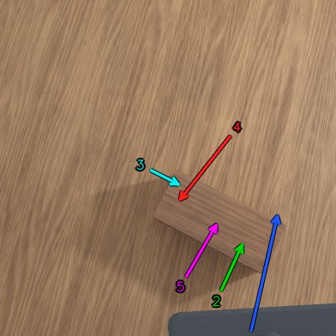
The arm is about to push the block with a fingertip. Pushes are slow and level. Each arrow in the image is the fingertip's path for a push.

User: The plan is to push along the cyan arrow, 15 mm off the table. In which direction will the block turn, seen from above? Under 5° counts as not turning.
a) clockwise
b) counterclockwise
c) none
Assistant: c
